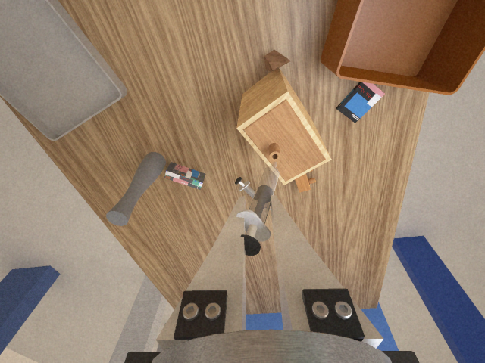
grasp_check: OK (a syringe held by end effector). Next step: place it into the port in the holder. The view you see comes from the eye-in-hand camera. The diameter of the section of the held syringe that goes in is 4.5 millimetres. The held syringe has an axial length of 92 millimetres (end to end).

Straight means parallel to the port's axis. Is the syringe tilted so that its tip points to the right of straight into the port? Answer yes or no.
yes

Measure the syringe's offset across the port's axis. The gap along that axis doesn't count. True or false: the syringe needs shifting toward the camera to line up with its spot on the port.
False

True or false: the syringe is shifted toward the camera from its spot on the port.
True

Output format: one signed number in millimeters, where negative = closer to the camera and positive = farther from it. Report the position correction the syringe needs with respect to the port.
8.5

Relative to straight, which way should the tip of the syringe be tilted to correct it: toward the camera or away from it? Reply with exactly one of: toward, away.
toward

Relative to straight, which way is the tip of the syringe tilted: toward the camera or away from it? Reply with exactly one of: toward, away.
away
